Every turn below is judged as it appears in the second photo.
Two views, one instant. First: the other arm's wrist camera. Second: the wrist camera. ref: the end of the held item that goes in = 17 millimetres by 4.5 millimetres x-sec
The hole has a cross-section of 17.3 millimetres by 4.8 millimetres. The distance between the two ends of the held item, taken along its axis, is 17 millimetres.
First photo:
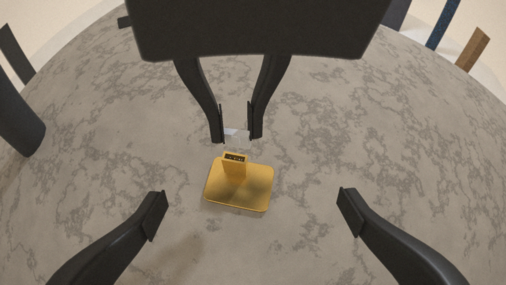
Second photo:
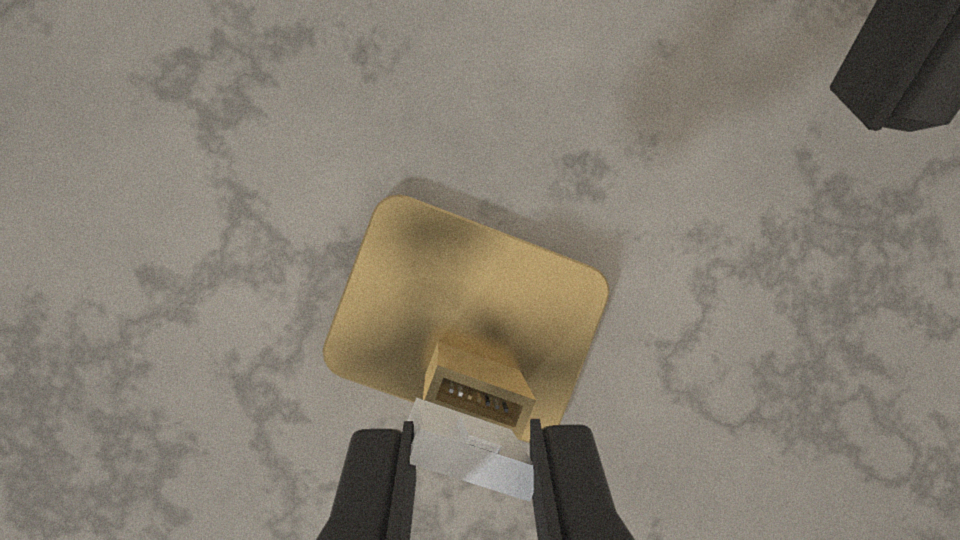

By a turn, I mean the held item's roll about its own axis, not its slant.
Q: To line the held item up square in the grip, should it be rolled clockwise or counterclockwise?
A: counterclockwise

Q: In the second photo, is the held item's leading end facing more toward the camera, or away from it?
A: away
